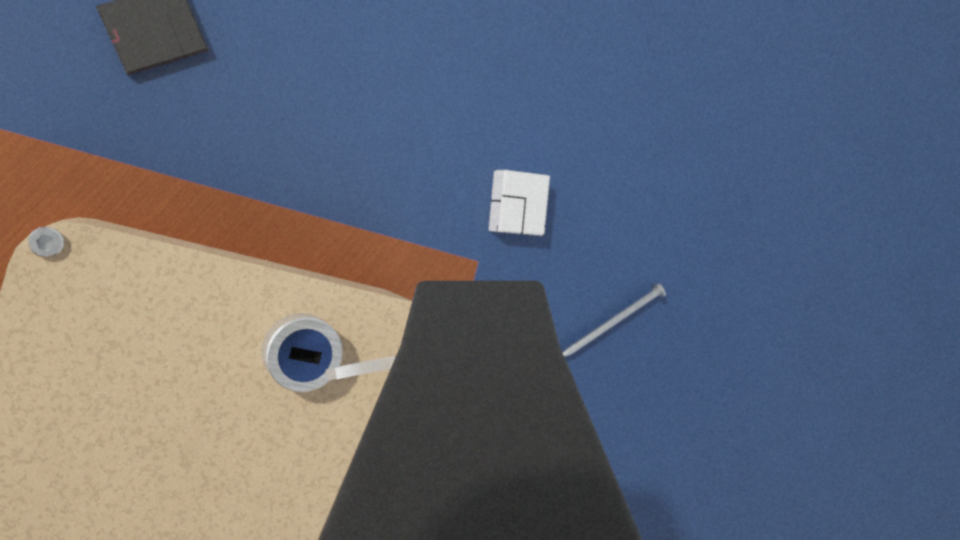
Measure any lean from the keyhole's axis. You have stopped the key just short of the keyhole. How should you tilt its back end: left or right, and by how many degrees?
Left, 28°
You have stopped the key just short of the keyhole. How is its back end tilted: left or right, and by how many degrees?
Right, 28°
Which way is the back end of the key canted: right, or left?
It's canted right.
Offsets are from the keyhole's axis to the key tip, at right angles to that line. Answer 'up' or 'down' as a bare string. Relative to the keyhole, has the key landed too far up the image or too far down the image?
down
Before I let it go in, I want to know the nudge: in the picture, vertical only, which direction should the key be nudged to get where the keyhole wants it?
Up
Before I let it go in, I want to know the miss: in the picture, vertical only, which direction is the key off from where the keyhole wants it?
Down
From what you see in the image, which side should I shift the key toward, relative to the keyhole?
The left
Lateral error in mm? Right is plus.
2.9 mm
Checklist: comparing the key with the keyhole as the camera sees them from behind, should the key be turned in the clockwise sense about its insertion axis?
Yes
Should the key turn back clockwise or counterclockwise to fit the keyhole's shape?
clockwise
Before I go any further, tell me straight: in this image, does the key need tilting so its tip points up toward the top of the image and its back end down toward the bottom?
Yes
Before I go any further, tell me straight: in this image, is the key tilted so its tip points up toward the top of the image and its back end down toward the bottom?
No
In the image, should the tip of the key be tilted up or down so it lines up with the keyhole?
up
